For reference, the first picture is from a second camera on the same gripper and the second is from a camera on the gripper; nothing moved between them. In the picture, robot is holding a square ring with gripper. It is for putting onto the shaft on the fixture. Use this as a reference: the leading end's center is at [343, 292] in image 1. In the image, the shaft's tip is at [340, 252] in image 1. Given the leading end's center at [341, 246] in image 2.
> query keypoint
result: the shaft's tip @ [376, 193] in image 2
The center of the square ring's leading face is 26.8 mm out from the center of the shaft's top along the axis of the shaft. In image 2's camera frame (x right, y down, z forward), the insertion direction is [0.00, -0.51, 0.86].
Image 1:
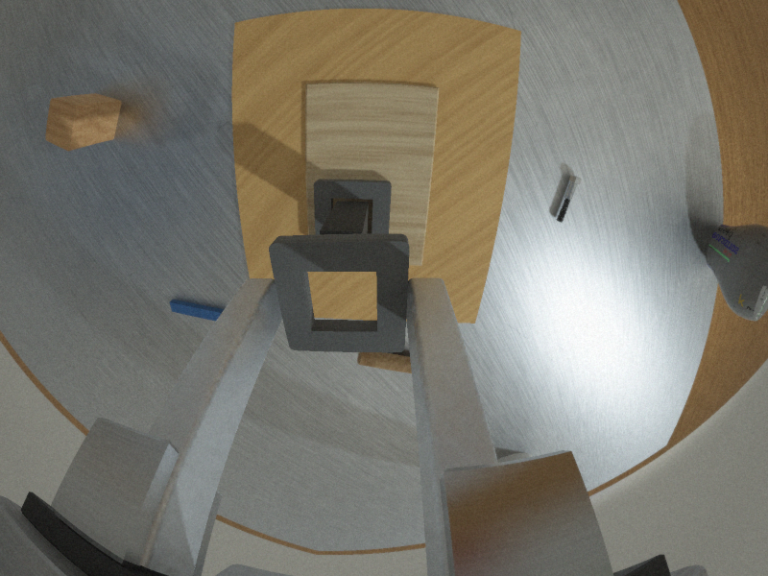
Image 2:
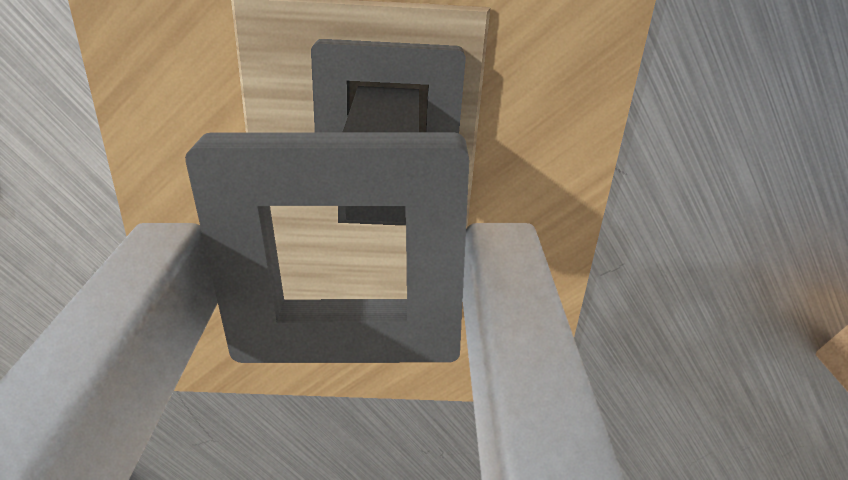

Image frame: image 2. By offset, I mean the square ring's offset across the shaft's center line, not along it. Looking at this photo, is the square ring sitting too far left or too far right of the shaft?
It's sitting too far left.

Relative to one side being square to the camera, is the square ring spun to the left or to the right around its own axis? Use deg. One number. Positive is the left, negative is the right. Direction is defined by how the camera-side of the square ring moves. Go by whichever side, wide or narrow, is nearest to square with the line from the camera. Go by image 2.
14.5

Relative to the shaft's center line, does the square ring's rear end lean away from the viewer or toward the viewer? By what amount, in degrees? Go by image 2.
0.2° away

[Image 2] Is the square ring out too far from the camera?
No

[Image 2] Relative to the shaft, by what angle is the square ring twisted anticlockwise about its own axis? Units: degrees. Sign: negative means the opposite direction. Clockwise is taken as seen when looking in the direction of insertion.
2.8

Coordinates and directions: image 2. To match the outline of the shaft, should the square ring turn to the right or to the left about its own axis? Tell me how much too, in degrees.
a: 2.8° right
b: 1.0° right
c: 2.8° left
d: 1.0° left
a

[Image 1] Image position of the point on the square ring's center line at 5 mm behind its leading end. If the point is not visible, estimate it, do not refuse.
[341, 300]

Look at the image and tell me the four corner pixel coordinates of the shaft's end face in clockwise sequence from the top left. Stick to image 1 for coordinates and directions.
[323, 237], [357, 238], [356, 268], [325, 266]

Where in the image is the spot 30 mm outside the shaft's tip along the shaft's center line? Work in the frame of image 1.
[328, 290]

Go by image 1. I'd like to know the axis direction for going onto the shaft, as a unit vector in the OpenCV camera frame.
[0.00, -0.51, 0.86]

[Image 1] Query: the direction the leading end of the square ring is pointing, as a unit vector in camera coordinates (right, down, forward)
[0.00, -0.51, 0.86]

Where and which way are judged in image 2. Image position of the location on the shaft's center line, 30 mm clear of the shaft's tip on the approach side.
[365, 269]

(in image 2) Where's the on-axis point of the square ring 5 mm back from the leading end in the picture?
[338, 262]

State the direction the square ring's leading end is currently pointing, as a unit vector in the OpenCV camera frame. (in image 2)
[0.00, -0.52, 0.86]

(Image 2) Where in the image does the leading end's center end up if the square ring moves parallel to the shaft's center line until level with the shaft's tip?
[356, 182]

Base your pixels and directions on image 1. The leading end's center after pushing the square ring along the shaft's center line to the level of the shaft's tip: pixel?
[351, 258]

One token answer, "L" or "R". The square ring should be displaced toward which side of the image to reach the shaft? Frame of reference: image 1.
L

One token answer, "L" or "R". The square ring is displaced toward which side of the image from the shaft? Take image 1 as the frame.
R
